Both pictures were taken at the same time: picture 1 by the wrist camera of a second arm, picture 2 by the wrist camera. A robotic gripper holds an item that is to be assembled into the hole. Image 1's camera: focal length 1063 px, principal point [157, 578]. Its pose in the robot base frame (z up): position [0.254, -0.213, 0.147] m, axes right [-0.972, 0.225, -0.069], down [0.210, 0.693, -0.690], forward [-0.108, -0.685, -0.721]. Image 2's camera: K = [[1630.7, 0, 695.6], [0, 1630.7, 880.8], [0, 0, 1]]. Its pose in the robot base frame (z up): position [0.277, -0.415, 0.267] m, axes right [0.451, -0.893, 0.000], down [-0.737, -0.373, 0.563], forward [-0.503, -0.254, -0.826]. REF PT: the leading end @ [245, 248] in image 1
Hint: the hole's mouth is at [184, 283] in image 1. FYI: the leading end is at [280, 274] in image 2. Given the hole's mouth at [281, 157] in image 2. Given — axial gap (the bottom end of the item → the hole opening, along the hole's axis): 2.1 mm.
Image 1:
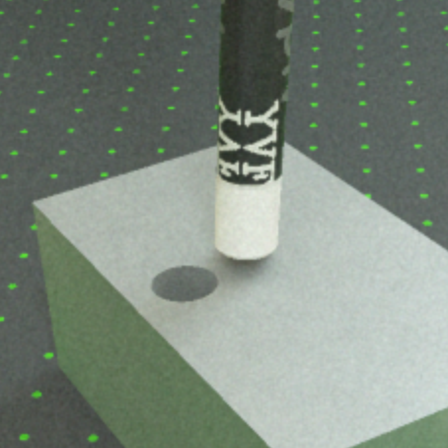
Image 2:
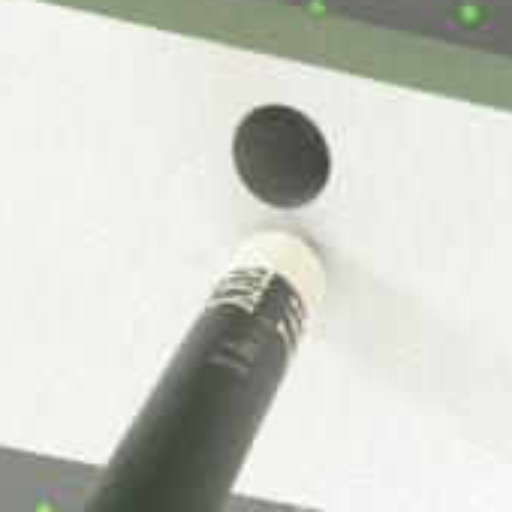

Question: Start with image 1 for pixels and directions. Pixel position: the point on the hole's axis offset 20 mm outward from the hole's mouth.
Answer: [178, 180]
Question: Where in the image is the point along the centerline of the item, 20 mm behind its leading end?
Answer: [250, 141]
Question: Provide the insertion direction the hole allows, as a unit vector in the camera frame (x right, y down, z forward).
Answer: [0.07, 0.69, 0.72]
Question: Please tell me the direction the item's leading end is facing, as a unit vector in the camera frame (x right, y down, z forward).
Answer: [0.01, 0.74, 0.68]
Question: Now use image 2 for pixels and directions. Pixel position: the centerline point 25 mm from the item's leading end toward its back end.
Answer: [241, 345]
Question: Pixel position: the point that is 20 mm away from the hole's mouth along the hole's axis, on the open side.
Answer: [246, 190]
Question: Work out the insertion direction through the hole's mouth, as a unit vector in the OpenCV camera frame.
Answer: [0.00, -0.56, 0.83]
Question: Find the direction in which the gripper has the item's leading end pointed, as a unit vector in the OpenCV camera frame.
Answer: [-0.01, -0.63, 0.78]
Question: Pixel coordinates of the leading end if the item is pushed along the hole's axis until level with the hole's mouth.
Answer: [283, 270]
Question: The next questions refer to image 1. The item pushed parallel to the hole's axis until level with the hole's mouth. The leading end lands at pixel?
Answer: [245, 258]
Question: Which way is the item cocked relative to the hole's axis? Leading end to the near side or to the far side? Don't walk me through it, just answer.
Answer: near side
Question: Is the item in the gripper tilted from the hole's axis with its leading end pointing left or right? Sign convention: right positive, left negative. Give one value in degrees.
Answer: -3
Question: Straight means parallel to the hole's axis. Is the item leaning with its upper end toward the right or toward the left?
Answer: Its upper end is leaning toward the right.
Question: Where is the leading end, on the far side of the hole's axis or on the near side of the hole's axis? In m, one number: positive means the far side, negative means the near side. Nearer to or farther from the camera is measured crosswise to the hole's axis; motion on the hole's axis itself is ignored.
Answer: 0.0079
